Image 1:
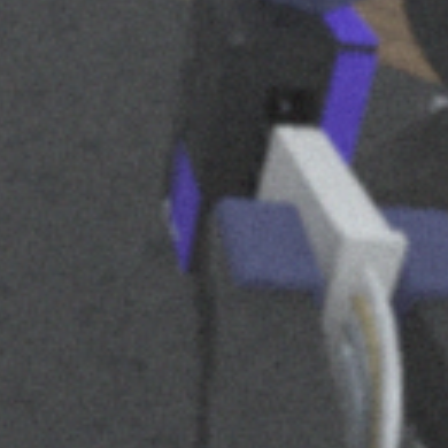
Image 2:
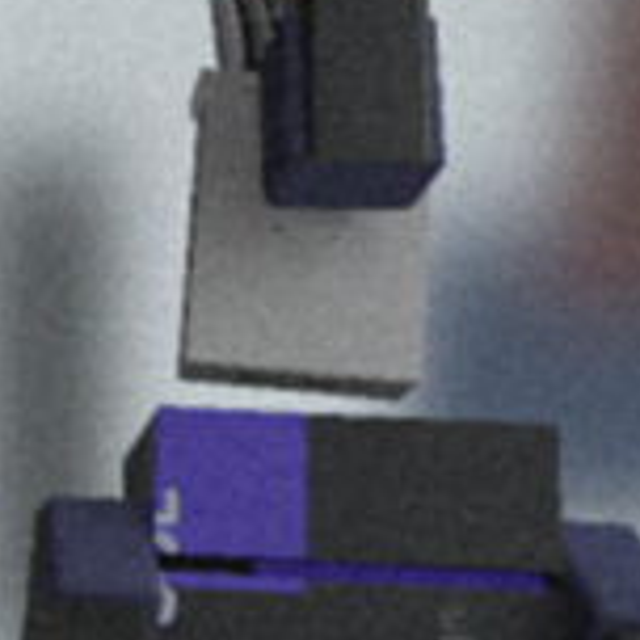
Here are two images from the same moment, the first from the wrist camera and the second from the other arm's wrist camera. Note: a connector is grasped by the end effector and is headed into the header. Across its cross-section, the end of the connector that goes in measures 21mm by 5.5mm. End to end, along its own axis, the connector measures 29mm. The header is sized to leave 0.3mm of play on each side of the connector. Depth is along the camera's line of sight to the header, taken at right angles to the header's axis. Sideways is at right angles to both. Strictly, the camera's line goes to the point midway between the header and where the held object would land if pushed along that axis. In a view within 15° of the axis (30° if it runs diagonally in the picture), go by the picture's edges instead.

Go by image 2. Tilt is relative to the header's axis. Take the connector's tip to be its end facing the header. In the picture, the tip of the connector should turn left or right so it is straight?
right
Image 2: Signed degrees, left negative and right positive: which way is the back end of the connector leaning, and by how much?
+3.2°
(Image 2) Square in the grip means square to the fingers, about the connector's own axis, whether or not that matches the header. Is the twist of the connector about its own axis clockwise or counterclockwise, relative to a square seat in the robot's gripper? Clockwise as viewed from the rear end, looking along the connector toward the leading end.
clockwise
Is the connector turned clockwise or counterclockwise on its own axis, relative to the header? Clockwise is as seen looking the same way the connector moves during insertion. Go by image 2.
clockwise
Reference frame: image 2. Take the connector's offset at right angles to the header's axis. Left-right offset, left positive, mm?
2.6 mm
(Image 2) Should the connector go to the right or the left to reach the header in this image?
The right
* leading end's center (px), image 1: (277, 207)
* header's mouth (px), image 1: (276, 166)
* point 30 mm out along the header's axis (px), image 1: (341, 304)
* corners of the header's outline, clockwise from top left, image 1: (268, 86), (318, 88), (282, 240), (237, 238)
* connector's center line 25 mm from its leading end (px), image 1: (335, 316)
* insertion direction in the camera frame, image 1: [-0.02, -0.56, 0.83]
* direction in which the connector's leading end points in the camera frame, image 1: [-0.02, -0.50, 0.86]
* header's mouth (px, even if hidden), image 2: (324, 443)
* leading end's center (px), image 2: (295, 383)
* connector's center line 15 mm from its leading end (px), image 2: (304, 231)
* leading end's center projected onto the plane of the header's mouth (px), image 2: (295, 444)
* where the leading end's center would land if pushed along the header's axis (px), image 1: (267, 184)
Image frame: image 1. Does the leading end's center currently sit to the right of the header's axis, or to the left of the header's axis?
left
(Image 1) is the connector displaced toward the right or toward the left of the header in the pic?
toward the left
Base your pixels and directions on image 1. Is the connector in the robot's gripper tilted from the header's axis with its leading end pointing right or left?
left
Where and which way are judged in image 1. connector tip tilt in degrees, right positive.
-1.7
